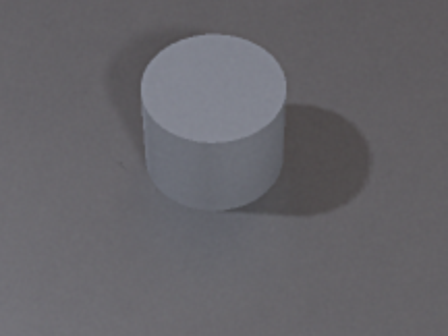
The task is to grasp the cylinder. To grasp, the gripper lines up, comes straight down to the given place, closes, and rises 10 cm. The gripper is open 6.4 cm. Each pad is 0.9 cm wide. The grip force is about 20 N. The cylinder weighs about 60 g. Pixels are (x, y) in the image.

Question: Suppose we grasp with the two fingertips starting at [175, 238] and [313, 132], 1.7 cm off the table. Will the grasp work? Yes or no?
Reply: No
